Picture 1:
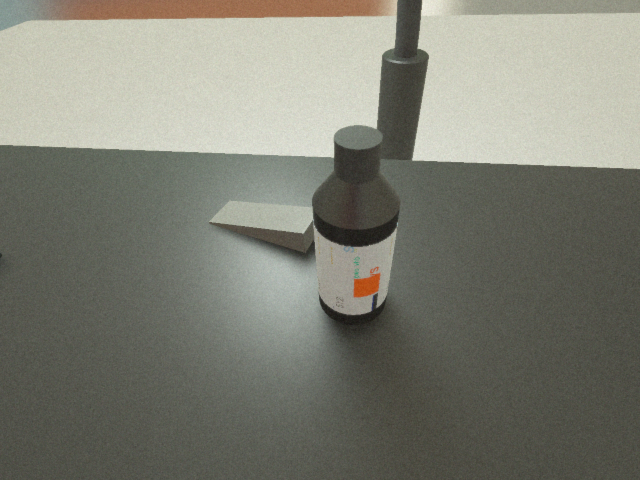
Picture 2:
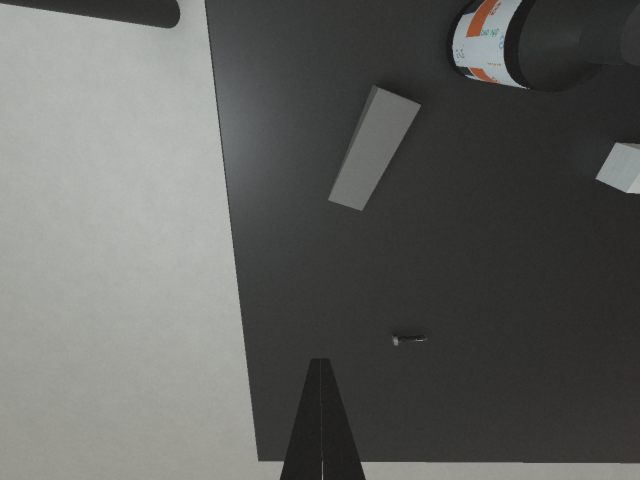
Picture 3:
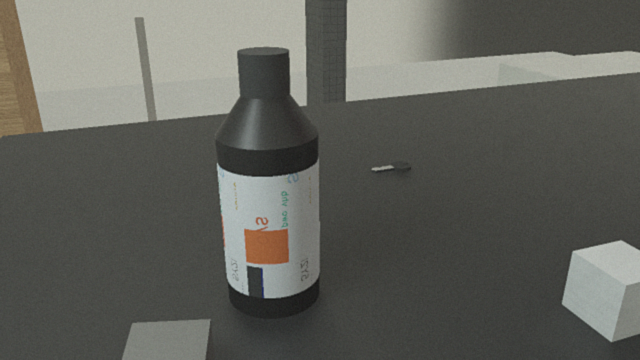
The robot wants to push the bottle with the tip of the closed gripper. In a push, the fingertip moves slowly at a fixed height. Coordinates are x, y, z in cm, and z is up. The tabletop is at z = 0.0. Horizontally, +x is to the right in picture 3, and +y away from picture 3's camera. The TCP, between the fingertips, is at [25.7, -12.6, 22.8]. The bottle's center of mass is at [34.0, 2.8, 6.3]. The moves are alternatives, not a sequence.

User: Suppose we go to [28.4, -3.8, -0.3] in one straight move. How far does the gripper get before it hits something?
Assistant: About 22.0 cm

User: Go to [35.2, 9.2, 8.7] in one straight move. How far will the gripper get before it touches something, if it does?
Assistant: About 18.6 cm

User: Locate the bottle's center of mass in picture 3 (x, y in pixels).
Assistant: [270, 201]

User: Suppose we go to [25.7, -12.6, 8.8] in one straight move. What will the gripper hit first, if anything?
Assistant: Nothing

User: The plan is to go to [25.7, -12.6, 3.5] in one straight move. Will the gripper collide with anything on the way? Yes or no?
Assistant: No
